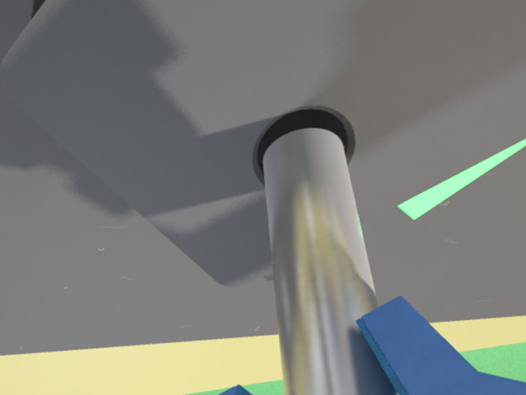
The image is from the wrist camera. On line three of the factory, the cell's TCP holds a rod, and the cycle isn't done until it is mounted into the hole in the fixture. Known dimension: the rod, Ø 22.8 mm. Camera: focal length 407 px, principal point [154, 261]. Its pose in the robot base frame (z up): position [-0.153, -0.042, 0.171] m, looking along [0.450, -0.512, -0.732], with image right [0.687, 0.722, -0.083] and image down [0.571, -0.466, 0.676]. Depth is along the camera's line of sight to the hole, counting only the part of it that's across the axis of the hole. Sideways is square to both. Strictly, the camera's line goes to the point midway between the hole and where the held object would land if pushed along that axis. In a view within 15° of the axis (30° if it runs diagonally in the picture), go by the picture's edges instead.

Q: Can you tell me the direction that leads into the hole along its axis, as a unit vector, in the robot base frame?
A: [0.00, 0.00, -1.00]
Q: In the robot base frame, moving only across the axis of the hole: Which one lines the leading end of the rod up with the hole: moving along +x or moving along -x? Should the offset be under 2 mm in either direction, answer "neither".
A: neither
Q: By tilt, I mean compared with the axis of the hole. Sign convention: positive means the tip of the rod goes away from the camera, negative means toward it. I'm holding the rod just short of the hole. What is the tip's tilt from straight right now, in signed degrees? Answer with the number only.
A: -16
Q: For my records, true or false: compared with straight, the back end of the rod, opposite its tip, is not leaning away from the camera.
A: False
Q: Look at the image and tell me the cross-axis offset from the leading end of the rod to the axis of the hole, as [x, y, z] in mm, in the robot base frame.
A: [1.3, 0.1, 0.0]
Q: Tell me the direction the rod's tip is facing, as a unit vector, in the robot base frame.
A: [-0.24, 0.20, -0.95]
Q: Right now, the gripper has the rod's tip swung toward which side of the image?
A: Right
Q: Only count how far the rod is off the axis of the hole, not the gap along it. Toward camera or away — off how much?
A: 1 mm toward the camera.
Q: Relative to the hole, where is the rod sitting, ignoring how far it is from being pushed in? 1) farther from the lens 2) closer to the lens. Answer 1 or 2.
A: 2
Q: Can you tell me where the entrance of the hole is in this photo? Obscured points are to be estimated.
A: [302, 154]
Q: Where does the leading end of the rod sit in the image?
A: [302, 157]
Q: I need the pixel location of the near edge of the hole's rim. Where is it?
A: [288, 116]
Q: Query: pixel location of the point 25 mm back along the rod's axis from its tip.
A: [312, 226]
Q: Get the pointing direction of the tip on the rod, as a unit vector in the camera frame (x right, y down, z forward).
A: [0.06, -0.87, 0.48]
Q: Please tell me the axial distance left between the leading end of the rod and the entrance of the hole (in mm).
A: 4
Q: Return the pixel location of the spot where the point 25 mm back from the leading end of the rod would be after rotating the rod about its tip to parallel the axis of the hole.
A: [319, 205]
